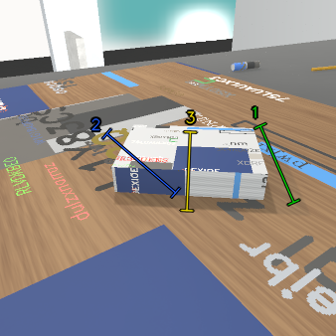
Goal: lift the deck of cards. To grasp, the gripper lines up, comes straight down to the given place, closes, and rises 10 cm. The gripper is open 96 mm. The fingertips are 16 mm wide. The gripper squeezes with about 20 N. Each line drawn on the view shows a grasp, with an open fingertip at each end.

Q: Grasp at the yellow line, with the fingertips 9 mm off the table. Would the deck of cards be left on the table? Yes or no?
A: No
